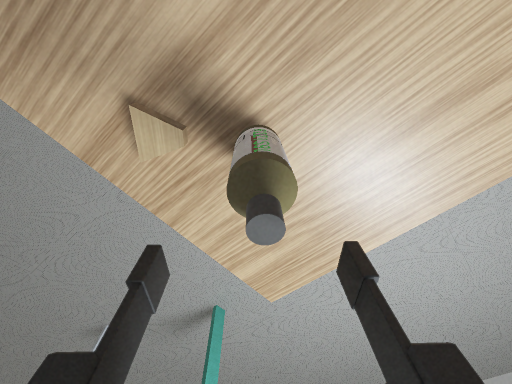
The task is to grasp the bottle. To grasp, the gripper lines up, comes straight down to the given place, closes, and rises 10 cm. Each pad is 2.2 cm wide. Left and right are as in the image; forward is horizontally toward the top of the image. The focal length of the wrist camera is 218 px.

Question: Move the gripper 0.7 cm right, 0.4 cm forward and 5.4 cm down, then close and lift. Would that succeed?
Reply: Yes
